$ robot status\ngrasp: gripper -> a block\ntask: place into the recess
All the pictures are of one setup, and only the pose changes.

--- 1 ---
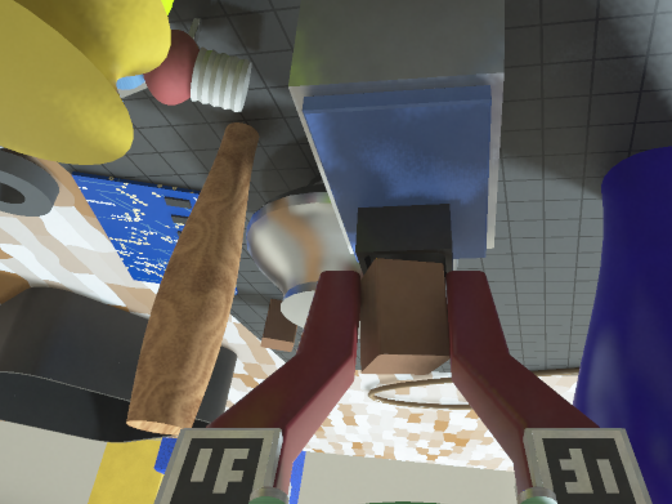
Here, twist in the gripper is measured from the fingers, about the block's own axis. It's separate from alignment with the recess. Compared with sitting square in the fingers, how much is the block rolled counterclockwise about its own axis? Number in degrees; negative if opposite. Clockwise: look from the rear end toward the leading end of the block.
-18
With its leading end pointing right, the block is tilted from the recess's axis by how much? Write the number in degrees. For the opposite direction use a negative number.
-4
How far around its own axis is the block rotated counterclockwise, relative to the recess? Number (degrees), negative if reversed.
-24
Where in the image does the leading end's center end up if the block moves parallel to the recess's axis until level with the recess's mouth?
(399, 270)
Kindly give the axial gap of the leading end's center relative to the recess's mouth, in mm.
1.2 mm

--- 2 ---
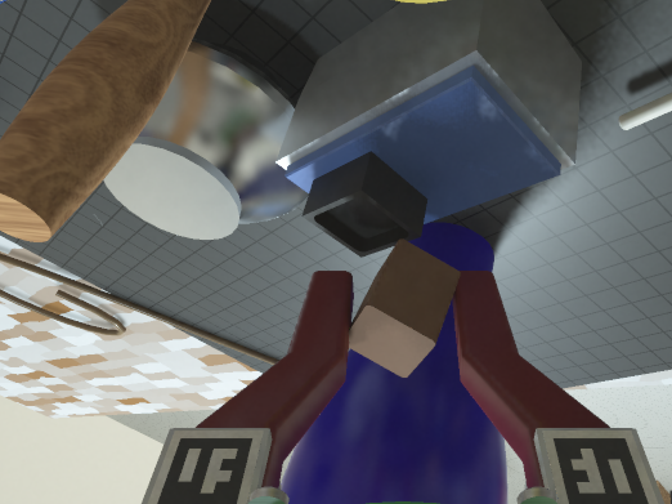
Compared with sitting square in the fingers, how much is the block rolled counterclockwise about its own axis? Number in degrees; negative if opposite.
-24
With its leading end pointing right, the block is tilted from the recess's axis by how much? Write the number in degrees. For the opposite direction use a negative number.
11
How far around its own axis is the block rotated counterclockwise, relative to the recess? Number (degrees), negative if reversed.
28
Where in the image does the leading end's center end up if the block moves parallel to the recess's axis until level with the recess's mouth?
(423, 235)
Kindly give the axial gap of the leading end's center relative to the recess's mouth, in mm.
11.9 mm

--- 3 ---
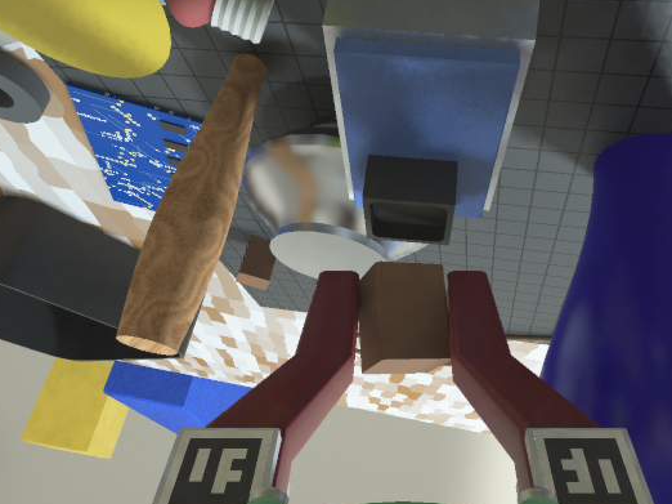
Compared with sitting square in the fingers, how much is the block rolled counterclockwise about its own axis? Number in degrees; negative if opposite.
-20
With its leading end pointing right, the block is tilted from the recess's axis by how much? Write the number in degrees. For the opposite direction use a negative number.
-10
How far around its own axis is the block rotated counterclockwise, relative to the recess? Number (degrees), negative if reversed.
-20
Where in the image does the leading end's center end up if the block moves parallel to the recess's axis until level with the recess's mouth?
(404, 222)
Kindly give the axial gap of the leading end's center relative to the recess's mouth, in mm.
14.3 mm

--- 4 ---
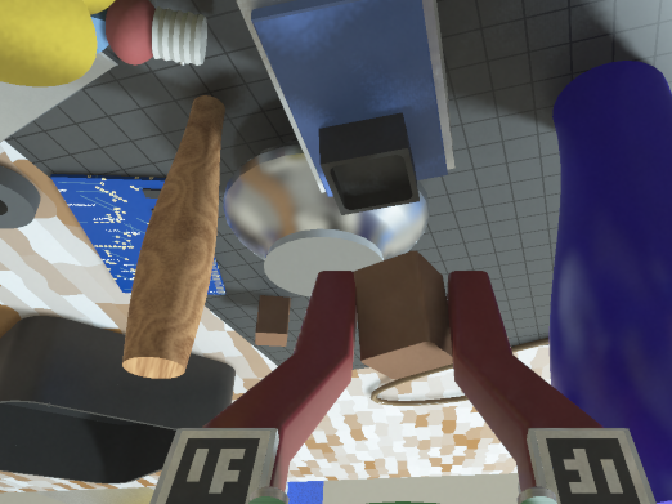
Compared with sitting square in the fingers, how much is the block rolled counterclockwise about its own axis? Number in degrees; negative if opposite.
26
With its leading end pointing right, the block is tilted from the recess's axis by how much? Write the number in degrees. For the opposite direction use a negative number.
0
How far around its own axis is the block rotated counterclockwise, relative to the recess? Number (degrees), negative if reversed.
18
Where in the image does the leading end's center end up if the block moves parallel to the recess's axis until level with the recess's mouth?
(389, 192)
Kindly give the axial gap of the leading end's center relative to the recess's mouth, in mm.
25.6 mm

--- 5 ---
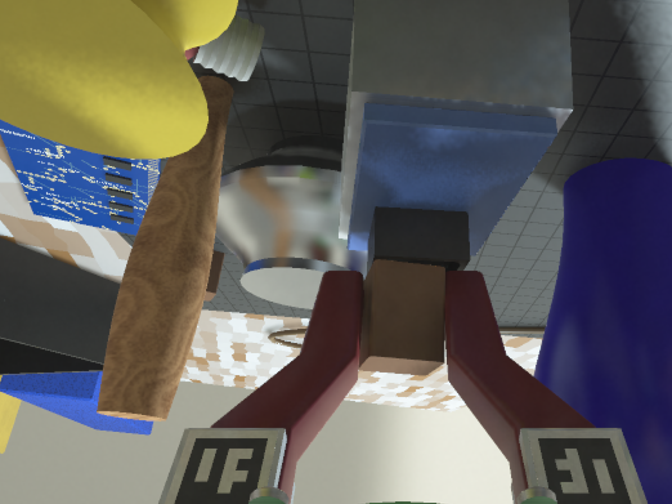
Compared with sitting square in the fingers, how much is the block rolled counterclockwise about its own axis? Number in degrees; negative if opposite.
-13
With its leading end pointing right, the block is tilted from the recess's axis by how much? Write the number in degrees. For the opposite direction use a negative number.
2
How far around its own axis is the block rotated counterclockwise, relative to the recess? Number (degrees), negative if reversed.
-5
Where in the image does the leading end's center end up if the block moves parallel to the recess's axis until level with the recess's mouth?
(403, 272)
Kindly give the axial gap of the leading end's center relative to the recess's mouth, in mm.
0.5 mm
